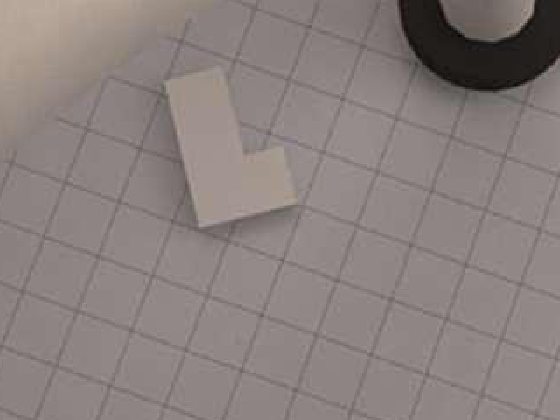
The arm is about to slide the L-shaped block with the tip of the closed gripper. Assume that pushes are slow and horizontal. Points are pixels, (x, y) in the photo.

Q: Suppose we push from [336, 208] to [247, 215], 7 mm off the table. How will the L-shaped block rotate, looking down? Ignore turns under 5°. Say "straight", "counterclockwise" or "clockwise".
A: clockwise
